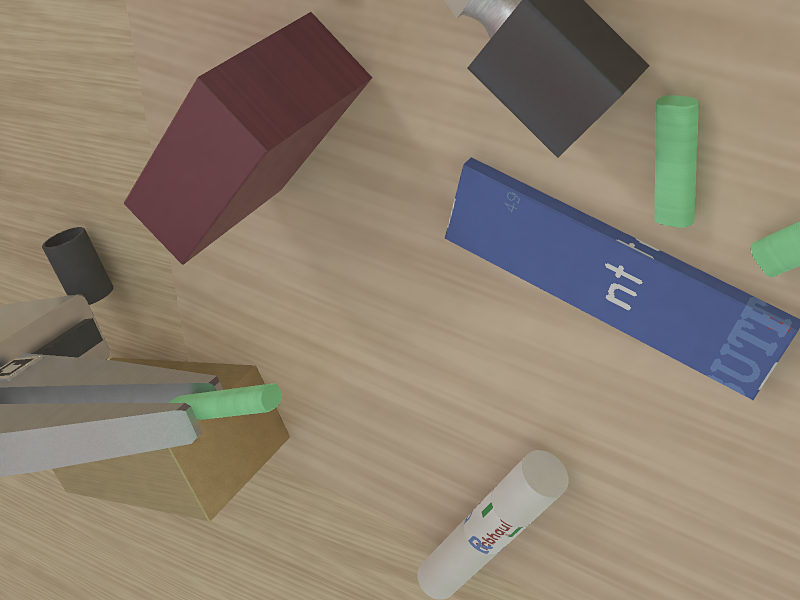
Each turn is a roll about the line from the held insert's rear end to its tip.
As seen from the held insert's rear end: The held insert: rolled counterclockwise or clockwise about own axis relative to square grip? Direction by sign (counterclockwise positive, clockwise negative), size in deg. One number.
11
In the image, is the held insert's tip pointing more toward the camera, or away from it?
Toward
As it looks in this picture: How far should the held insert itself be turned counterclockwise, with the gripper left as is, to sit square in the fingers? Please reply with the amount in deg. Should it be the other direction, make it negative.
11
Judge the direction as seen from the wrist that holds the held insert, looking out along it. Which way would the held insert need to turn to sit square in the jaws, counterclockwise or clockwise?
Clockwise
